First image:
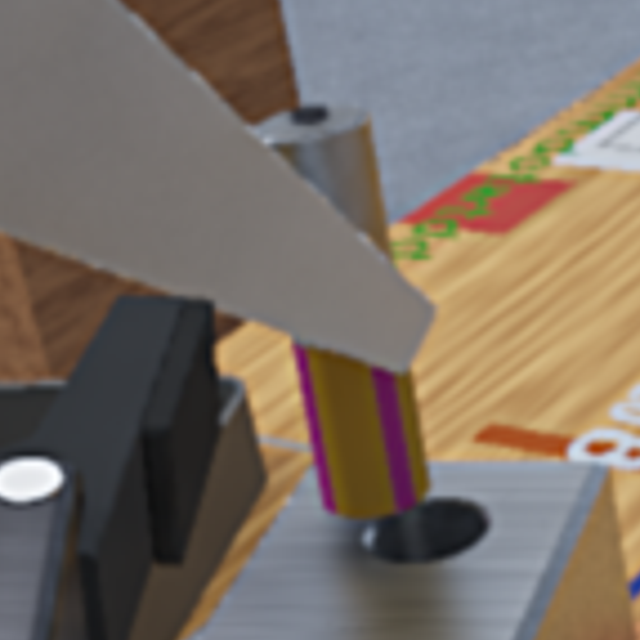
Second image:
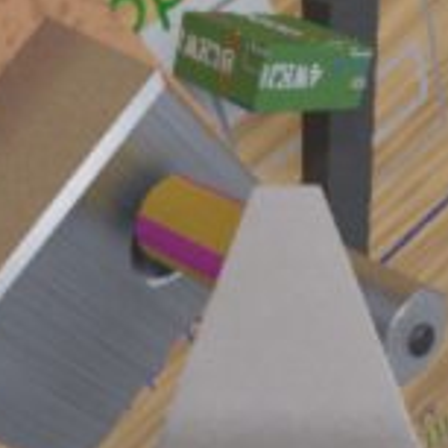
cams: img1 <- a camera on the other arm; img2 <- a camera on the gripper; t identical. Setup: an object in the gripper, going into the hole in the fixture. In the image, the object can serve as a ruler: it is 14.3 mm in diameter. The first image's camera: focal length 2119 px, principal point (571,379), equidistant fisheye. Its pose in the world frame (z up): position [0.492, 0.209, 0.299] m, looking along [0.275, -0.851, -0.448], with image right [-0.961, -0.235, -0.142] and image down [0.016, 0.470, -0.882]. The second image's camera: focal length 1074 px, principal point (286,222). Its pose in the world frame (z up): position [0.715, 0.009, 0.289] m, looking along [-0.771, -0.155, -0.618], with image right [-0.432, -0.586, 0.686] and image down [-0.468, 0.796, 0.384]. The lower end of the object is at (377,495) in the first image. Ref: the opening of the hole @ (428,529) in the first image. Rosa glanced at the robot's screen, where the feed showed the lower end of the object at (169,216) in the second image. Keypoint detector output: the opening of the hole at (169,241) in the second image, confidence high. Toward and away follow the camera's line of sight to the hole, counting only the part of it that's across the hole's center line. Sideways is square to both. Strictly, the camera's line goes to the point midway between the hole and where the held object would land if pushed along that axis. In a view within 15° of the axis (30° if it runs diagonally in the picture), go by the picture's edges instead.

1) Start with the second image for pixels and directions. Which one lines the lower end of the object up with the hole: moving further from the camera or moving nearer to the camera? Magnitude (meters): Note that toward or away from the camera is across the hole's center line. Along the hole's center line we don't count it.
further, 0.0068 m
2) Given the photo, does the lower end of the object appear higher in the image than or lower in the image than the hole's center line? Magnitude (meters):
higher, 0.0035 m
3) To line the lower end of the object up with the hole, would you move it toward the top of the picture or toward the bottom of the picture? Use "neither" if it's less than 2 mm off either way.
down
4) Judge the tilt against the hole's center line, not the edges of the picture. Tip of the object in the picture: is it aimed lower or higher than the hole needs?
lower
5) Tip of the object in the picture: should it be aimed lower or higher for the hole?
higher
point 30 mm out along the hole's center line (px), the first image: (385,317)
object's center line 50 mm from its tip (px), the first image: (310,120)
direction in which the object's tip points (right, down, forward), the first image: [0.13, 0.91, 0.39]
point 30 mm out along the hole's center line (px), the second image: (292,319)
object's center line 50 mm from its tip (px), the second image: (417,338)
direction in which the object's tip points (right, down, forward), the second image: [-0.73, -0.33, 0.61]
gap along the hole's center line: 0.0035 m
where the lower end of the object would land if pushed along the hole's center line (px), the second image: (156,208)
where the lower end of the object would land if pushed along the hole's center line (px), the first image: (382,518)
